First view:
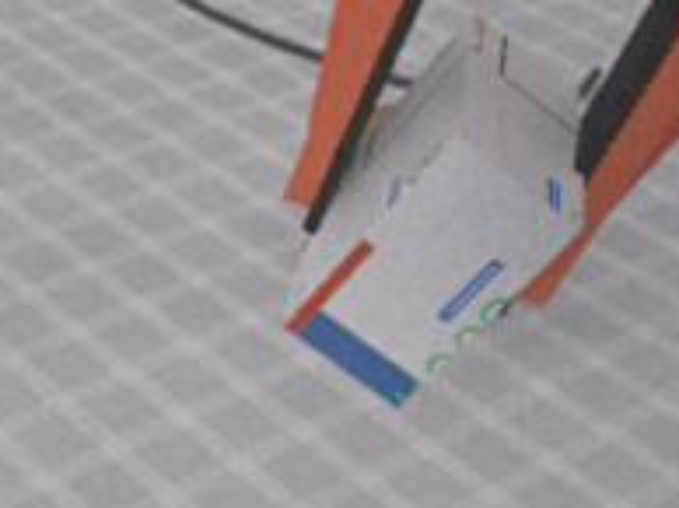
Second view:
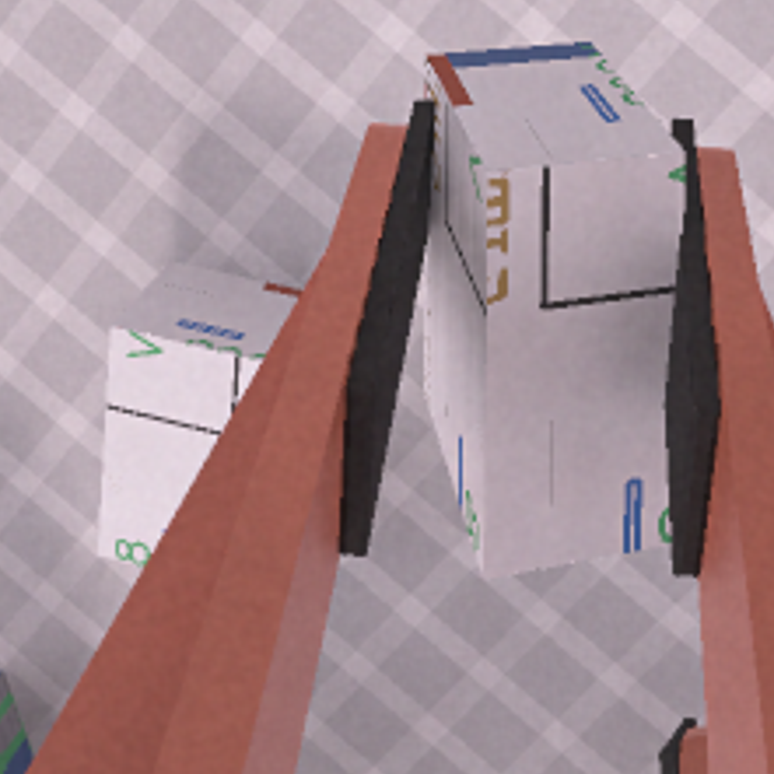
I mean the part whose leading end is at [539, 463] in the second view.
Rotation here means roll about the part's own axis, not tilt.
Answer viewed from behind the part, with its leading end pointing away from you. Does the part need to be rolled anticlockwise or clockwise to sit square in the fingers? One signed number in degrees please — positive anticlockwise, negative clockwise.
-16
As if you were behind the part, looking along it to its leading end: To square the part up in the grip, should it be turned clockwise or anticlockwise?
Clockwise
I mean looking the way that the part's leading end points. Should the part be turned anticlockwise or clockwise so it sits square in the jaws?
Clockwise
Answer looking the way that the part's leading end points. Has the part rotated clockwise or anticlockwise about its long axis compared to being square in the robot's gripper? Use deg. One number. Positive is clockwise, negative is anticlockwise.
-16
